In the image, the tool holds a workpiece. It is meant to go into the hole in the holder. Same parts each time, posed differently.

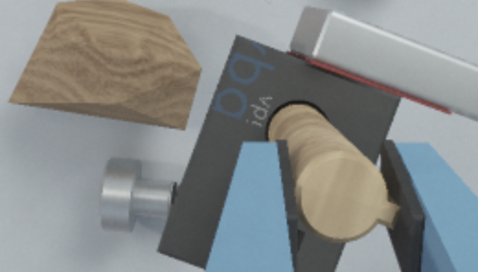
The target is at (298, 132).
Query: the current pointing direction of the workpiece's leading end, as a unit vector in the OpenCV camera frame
[-0.01, -0.05, 1.00]

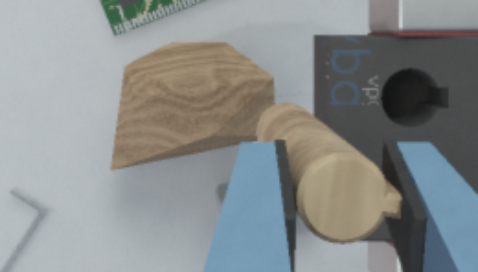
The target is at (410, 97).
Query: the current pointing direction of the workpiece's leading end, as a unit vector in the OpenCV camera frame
[-0.05, -0.06, 1.00]

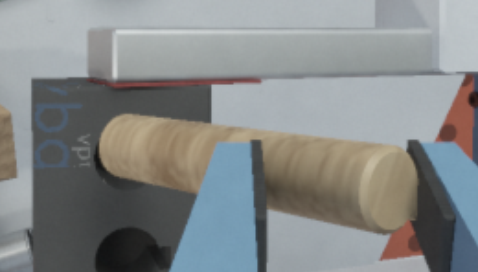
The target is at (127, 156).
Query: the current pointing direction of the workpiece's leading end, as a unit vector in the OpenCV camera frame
[-0.65, -0.02, 0.76]

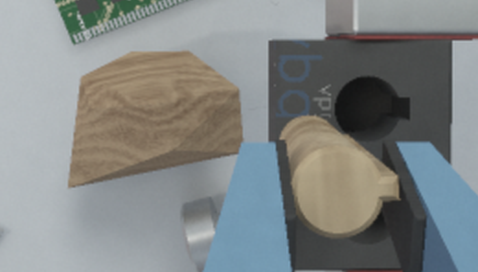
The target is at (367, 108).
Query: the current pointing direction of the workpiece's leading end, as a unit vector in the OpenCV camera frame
[0.03, 0.00, 1.00]

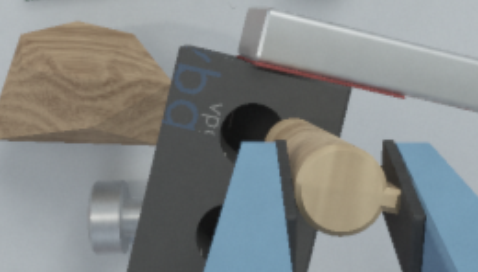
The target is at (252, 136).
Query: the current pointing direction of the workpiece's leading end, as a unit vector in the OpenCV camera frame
[-0.02, 0.01, 1.00]

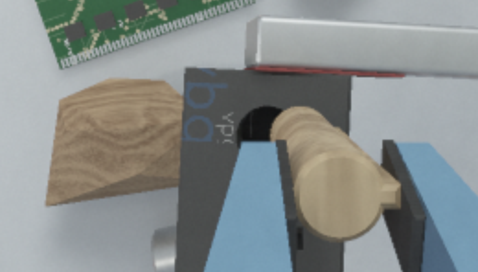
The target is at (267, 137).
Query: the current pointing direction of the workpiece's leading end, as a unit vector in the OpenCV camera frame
[0.00, -0.04, 1.00]

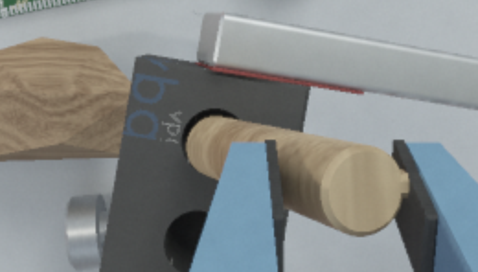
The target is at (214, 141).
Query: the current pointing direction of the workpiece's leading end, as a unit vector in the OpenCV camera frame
[-0.32, 0.00, 0.95]

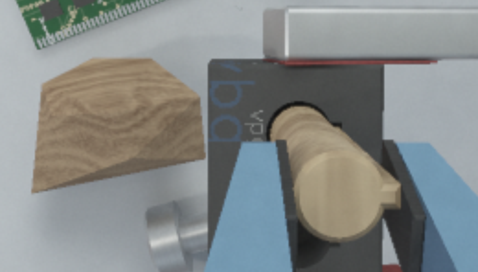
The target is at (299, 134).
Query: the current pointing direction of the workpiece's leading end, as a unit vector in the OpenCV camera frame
[0.00, -0.04, 1.00]
